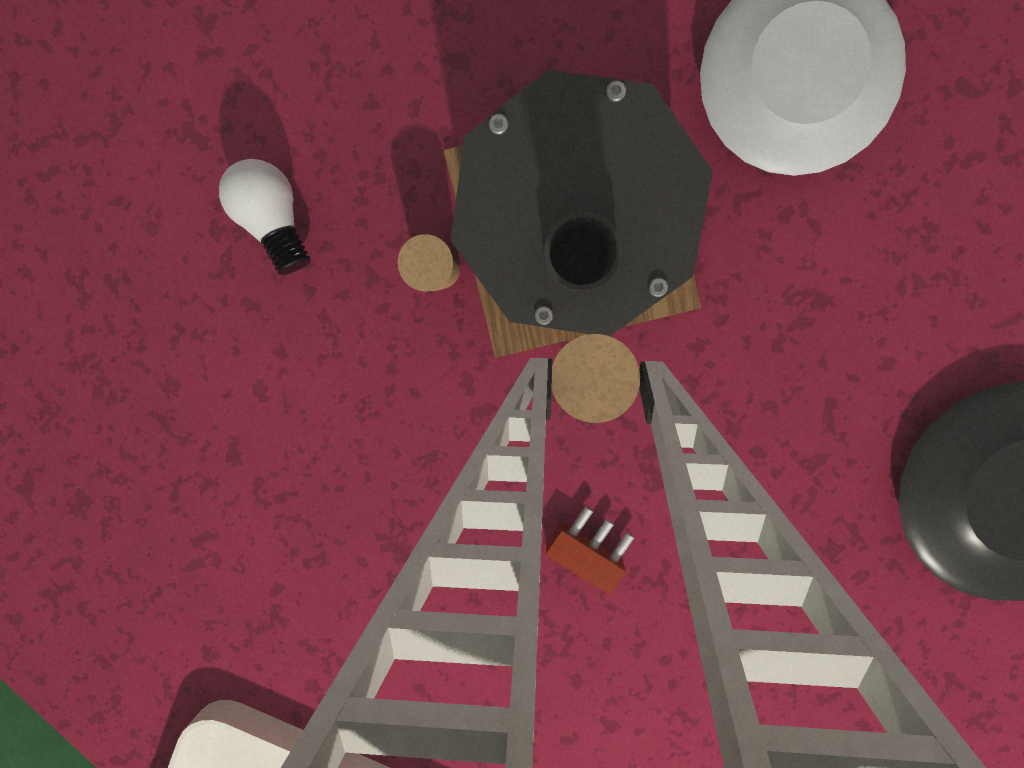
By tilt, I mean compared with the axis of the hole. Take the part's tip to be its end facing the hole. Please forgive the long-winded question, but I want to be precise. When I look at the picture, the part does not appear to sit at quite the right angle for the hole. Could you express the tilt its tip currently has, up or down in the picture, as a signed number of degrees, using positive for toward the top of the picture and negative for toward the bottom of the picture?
-2°

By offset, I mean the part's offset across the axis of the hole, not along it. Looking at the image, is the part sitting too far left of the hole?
No

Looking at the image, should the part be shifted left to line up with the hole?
Yes

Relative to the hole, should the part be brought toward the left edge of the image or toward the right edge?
It should be brought toward the left edge.

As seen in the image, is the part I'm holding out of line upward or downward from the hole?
downward

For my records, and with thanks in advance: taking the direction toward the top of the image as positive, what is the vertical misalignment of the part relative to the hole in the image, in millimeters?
-39.4 mm

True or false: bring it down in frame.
False

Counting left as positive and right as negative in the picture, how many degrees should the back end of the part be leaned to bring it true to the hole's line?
-9°

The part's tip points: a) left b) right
b
